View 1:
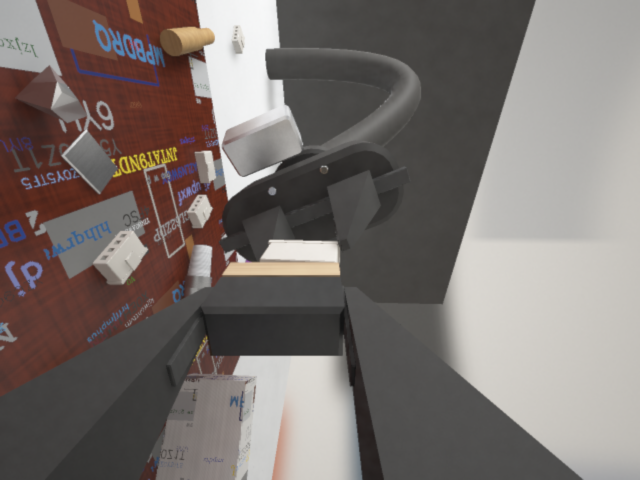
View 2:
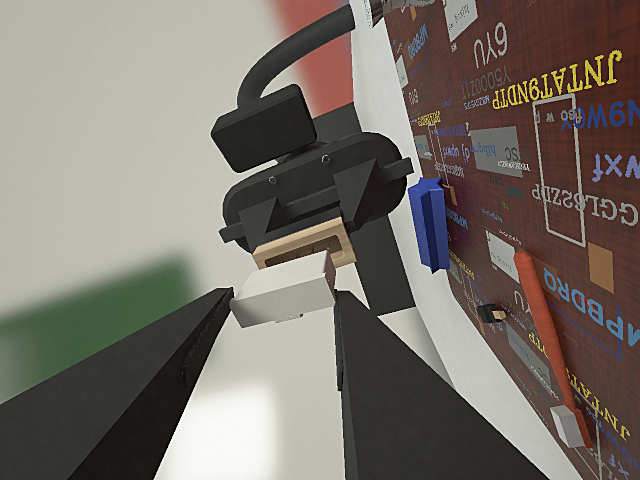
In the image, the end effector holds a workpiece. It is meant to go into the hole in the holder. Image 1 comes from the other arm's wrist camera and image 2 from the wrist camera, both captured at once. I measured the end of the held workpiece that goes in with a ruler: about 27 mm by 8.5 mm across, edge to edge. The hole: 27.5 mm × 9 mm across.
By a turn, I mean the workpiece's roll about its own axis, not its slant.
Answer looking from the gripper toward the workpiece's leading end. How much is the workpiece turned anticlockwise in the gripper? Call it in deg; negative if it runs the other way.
21

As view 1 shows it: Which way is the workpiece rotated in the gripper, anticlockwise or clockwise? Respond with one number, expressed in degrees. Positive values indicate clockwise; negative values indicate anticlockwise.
21

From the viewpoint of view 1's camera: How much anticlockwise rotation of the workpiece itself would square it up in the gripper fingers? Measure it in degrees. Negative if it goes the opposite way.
21
